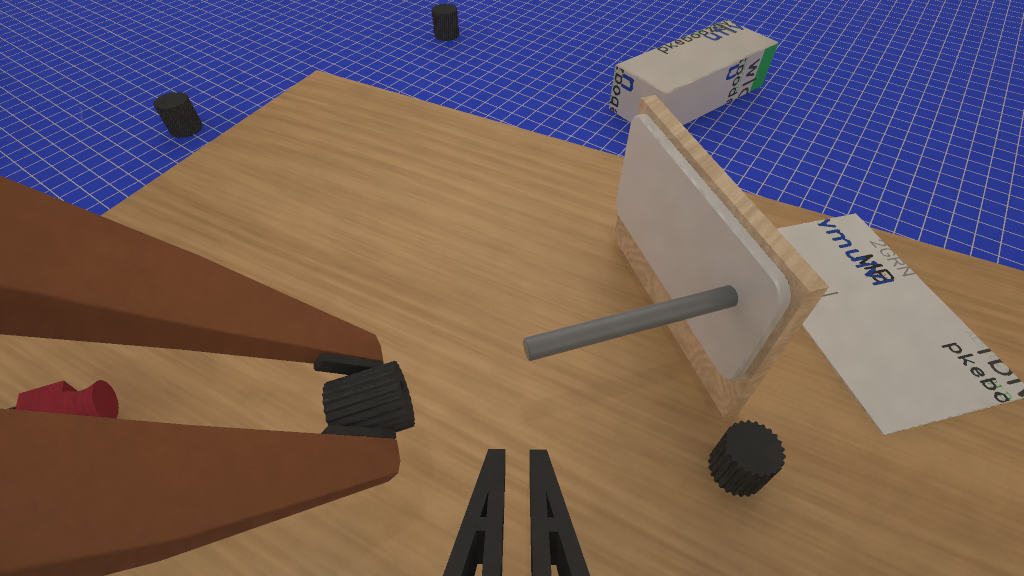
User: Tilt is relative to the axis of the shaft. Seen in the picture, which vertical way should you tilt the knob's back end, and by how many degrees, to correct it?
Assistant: Up, 3°
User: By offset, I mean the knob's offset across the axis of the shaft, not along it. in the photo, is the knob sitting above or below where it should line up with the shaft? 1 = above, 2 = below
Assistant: 2
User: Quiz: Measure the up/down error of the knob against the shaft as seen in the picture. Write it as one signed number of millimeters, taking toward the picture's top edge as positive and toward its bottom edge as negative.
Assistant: -2.5 mm
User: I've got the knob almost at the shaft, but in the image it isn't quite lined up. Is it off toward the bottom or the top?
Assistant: bottom
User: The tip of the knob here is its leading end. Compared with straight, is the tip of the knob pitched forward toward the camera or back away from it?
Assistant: The tip is pitched forward toward the camera.
